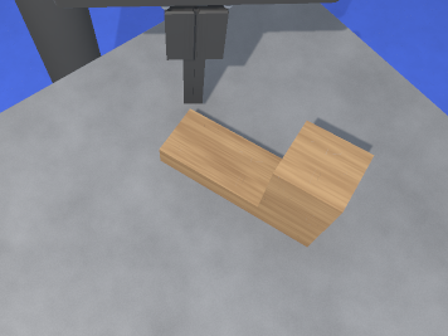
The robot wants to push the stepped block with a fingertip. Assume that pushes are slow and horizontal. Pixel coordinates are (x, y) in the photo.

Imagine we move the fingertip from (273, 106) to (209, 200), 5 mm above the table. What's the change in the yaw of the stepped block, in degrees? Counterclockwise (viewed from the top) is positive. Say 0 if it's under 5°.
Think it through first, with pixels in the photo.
In the photo, it goes mostly down.
The center of mass is at (276, 179). Projected to the push's height, it's at (270, 191).
The push's line passes left of the center of mass.
Pushing down, left of the center of mass, turns it counterclockwise.
Answer: 52
